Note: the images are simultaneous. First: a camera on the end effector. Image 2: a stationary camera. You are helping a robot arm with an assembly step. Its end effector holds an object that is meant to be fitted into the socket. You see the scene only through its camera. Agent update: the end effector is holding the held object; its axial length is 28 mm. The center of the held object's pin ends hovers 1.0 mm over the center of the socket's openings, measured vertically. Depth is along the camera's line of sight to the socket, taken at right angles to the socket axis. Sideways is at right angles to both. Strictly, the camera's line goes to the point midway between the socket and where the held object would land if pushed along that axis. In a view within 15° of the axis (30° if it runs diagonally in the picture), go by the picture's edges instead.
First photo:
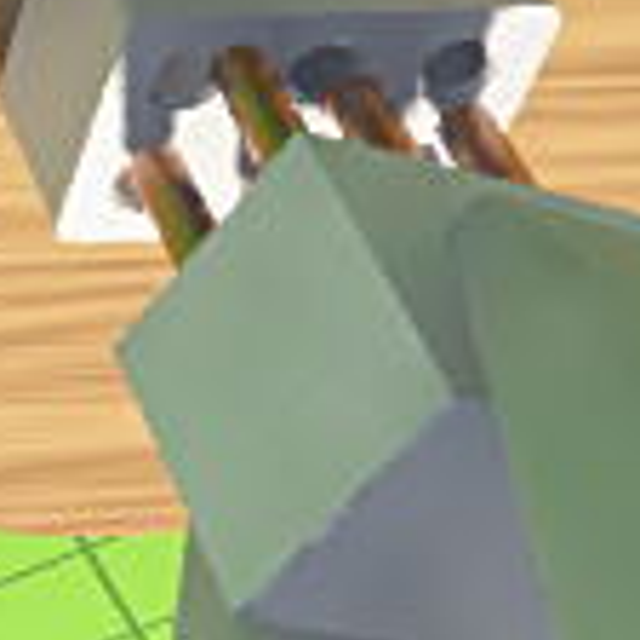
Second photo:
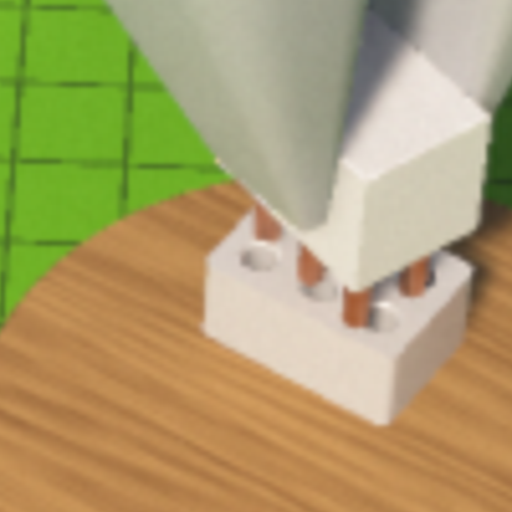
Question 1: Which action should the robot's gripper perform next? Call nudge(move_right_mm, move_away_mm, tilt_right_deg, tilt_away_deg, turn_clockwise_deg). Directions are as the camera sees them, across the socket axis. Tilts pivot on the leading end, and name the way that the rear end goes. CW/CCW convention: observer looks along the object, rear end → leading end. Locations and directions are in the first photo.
nudge(0.2, -0.3, 0, 0, -19)
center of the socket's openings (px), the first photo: (302, 127)
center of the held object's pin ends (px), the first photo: (309, 143)
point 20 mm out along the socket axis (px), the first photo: (463, 404)
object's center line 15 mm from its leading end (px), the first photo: (426, 347)
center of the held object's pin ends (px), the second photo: (338, 260)
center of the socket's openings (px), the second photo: (339, 265)
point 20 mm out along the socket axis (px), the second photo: (351, 138)
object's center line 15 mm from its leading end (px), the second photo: (347, 165)
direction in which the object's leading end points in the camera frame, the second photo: [0.00, 0.63, 0.77]
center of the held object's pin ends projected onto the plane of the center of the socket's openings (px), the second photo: (338, 266)
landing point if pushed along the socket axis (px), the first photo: (301, 131)
